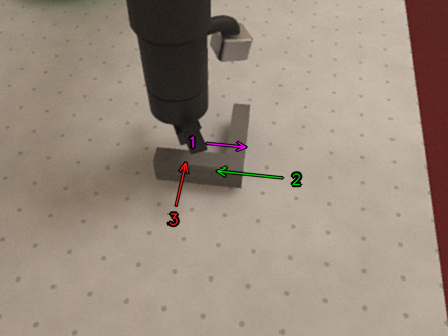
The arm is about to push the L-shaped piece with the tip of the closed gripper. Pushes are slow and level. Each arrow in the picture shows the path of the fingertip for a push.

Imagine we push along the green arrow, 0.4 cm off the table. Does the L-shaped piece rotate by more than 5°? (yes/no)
yes
